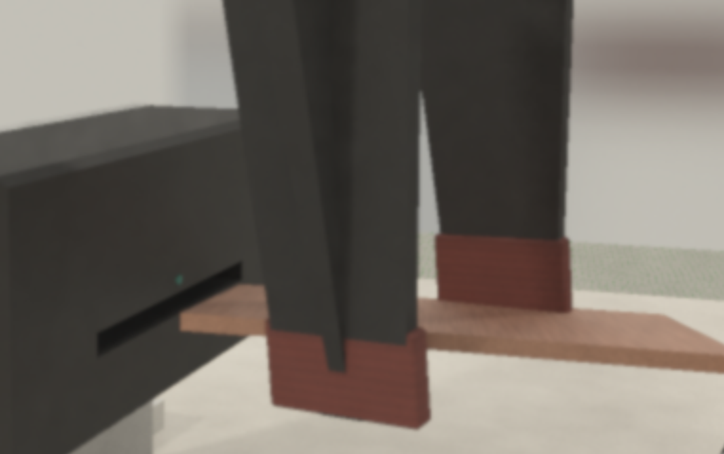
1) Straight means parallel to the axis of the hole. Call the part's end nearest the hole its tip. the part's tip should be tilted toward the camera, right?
no
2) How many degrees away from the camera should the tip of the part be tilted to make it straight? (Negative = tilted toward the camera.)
13°
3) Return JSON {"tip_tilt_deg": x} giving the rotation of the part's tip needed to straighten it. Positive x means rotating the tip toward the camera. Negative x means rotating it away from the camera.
{"tip_tilt_deg": -13}
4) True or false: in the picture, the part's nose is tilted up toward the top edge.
False
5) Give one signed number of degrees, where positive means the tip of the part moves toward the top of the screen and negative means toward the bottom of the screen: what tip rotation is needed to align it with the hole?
3
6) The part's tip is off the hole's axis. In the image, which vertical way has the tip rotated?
Down
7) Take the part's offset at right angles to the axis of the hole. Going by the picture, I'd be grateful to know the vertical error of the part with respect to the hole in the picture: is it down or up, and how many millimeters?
Up, 0.8 mm
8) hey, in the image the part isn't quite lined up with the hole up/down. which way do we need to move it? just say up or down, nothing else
down
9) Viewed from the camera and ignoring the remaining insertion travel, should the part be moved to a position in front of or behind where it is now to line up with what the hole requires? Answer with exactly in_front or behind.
behind
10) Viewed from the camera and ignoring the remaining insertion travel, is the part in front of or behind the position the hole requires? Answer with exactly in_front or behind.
in_front
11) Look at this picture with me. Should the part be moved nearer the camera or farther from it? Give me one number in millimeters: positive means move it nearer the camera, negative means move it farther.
-9.3 mm
